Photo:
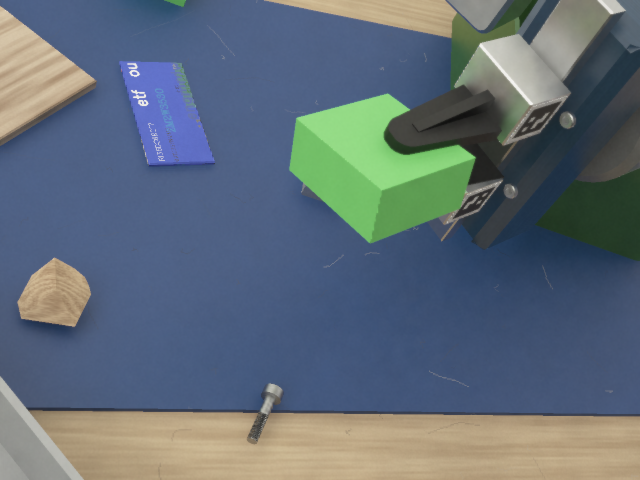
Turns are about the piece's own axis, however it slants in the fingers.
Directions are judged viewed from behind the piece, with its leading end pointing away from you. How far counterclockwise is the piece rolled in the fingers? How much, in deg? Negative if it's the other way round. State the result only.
-18
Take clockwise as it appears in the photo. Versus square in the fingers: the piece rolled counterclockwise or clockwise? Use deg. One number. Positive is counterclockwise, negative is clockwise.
18
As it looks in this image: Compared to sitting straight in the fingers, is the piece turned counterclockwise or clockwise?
Counterclockwise
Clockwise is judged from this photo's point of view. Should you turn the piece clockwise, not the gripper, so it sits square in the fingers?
Yes
